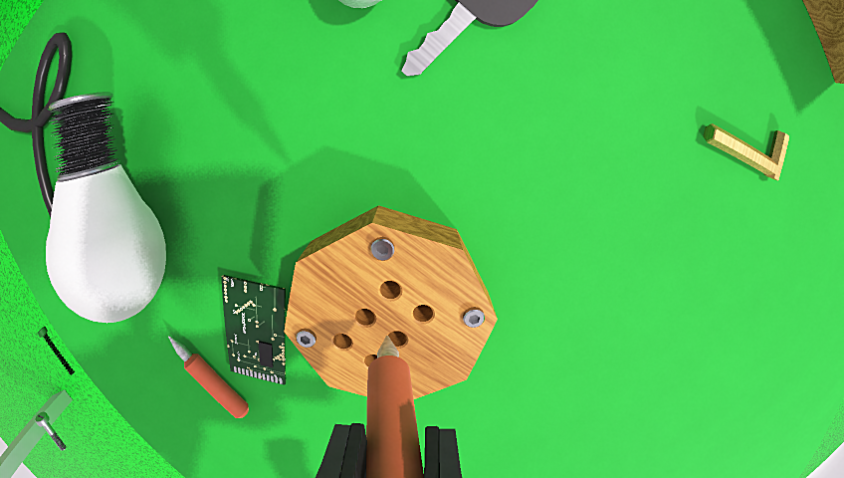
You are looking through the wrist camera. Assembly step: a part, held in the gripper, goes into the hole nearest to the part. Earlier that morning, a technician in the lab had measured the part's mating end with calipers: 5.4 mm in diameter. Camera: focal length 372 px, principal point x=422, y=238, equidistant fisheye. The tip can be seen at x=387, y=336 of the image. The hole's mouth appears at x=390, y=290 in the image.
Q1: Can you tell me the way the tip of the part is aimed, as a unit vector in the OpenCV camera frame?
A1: [-0.10, -0.31, 0.95]
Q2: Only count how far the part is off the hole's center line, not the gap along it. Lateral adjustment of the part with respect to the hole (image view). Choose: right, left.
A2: Left
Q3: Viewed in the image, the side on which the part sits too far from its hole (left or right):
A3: Right
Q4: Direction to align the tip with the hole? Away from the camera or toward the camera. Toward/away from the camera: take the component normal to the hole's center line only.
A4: toward
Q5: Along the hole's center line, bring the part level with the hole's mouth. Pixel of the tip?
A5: x=391, y=302
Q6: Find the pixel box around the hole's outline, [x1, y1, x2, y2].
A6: [379, 281, 400, 299]
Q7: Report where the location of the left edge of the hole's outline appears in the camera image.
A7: x=379, y=289
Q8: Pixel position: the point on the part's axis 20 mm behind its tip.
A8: x=389, y=384
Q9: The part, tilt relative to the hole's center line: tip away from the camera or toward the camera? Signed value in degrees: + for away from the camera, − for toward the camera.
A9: 3
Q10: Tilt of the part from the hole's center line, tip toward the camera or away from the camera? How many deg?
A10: away, 3°
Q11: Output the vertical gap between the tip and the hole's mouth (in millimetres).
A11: 18.1 mm
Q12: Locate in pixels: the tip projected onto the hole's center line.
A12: x=385, y=323
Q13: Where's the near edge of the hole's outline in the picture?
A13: x=391, y=281
